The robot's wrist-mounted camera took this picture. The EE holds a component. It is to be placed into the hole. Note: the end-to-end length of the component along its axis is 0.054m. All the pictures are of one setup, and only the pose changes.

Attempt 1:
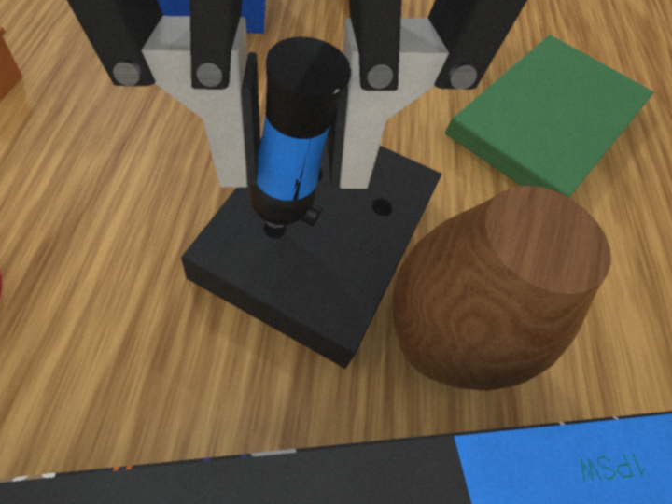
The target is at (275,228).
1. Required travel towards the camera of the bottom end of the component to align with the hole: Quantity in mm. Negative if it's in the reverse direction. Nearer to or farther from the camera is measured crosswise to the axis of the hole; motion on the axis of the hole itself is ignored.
0.0
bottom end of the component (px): (276,219)
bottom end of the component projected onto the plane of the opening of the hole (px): (275,228)

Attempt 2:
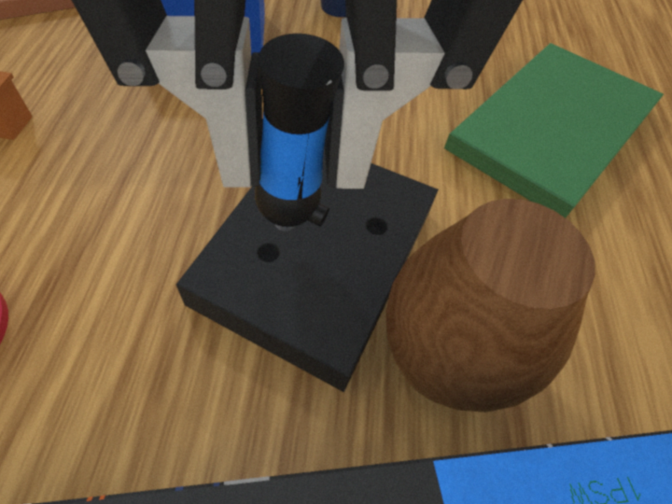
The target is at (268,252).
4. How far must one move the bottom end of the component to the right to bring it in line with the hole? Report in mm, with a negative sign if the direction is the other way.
-5.0
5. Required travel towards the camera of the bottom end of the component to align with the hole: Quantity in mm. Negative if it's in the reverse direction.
3.7
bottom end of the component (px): (284,222)
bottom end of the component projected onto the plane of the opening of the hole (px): (285,241)

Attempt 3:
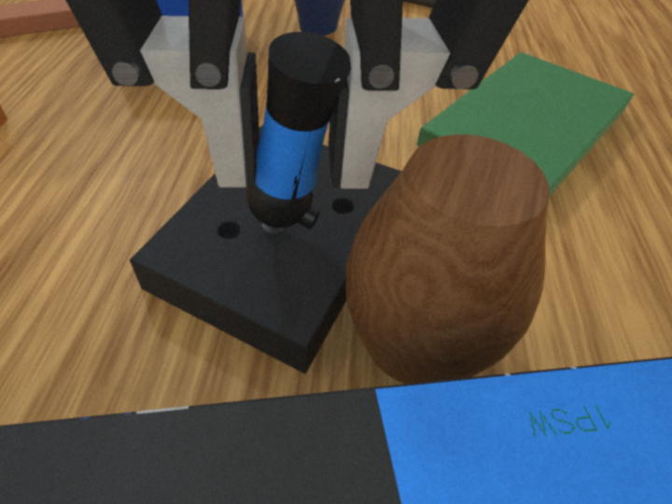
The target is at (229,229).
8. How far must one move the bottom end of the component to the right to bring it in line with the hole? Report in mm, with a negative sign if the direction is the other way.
-12.3
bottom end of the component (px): (272,224)
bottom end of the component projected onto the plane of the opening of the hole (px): (273,228)

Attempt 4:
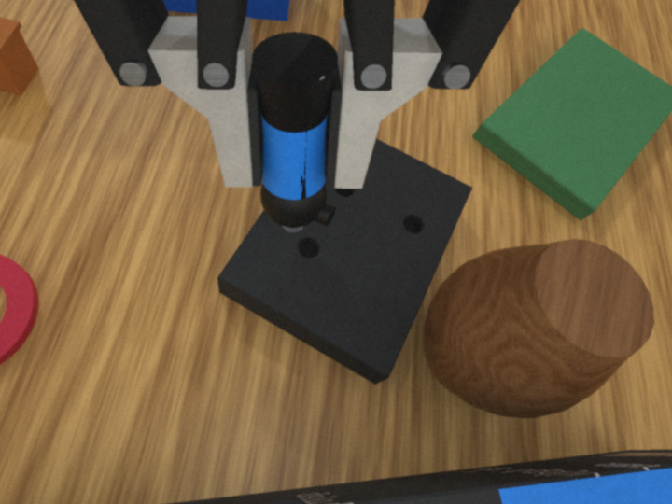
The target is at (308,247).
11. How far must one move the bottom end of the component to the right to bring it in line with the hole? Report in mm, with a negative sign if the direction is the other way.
6.2
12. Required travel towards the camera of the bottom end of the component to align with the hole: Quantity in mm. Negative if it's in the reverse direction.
2.0
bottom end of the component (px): (293,223)
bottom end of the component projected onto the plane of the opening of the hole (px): (290,235)

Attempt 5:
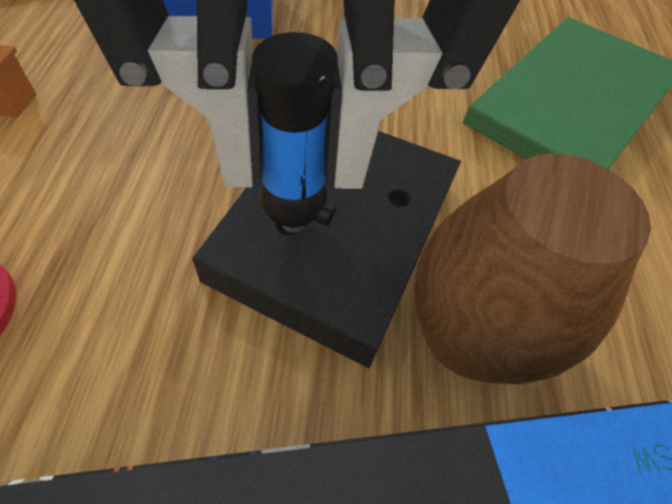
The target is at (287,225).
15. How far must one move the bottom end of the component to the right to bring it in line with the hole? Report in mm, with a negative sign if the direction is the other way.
-1.5
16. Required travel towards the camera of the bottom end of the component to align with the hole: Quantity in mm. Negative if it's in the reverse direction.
0.2
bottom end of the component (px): (293,223)
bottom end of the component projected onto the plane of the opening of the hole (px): (293,224)

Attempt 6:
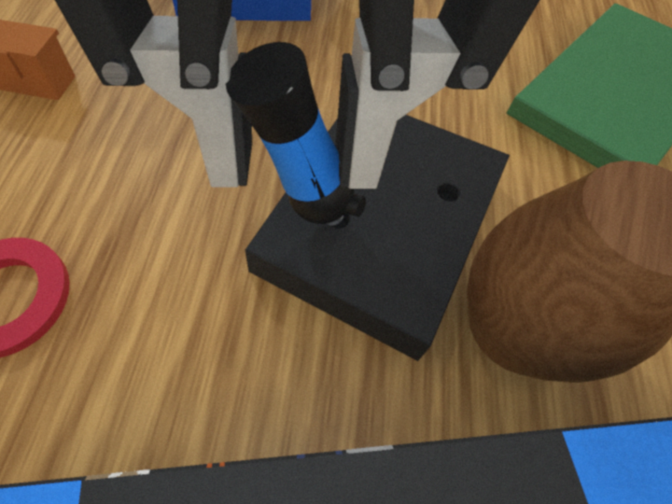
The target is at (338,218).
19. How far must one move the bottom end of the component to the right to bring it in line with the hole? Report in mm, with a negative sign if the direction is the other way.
1.6
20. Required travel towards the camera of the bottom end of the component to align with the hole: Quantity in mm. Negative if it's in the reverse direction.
-0.3
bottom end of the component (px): (332,216)
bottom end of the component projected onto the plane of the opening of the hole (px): (332,218)

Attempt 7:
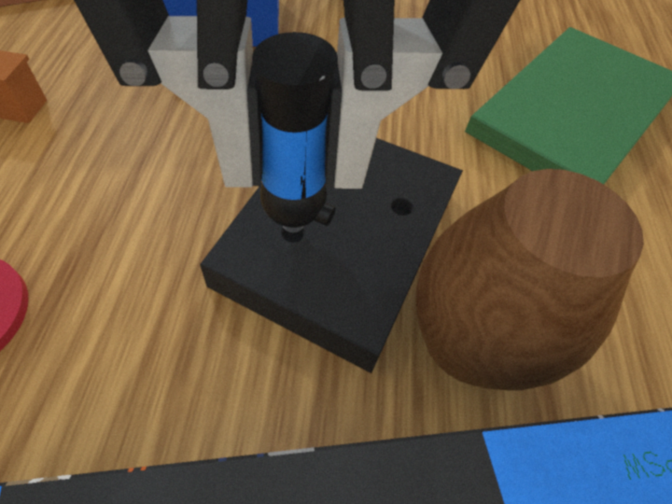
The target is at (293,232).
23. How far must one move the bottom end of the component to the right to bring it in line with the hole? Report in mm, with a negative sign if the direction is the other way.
0.0
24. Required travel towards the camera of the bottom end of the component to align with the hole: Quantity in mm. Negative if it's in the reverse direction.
0.0
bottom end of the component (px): (293,223)
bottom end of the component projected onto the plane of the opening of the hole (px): (293,232)

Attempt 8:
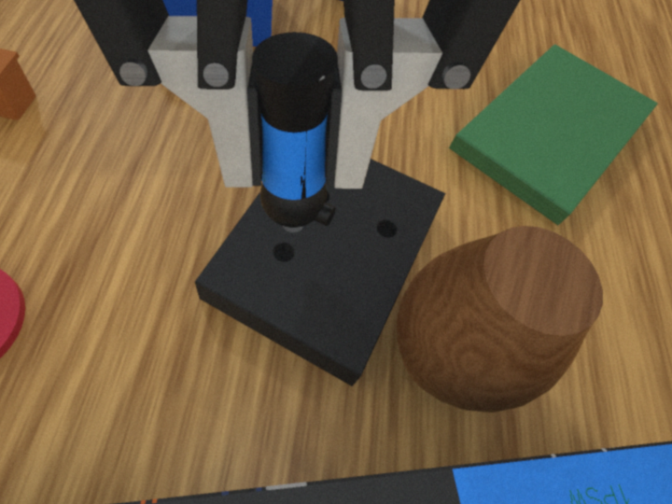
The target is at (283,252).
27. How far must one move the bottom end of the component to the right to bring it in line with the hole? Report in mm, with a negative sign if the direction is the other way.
-1.6
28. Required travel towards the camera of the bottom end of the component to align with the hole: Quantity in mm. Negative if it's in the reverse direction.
2.2
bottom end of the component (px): (293,223)
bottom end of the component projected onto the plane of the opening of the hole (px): (290,246)
